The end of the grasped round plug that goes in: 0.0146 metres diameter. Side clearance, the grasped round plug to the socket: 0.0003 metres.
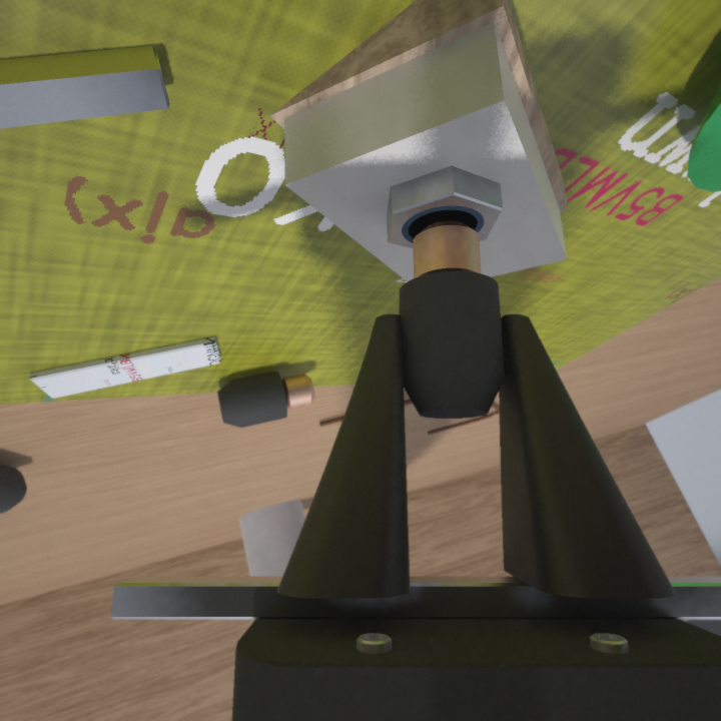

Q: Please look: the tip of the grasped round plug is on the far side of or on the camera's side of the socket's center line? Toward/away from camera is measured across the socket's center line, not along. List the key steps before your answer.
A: Tip at [445, 232], socket at [442, 227]
Gap along the axis ≈ 0.4 mm
Pushed straight in, it lands at [445, 230]
Its miss has a component of 3.6 px away from the camera
Scale that way ≈ 2.13 px/mm
Offset = 3.6 / 2.13 = 1.7 mm
Answer: far side

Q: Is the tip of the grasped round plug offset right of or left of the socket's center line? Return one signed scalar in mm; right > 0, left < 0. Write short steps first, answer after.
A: Tip at [445, 232], socket at [442, 227]
Gap along the axis ≈ 0.4 mm
Pushed straight in, it lands at [445, 230]
Its miss has a component of 2.4 px right
Scale that way ≈ 4.58 px/mm
Offset = 2.4 / 4.58 = 0.5 mm
Answer: +0.5

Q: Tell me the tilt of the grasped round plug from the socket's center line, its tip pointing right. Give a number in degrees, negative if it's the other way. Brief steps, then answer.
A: Tip at [445, 232]
30 mm back along its center line: [451, 362]
If it were straight, that would be at [457, 362]
The difference has a component of 6.4 px left
At about 4.85 px/mm, that's 6.4 / 4.85 = 1.3 mm
Its back end leans asin(1.3 / 30) = 2° that way, so its tip points right
Answer: +2
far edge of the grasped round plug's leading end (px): [446, 242]
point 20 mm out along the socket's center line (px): [450, 313]
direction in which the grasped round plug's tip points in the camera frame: [0.00, -0.97, 0.24]
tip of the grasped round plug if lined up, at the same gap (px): [442, 229]
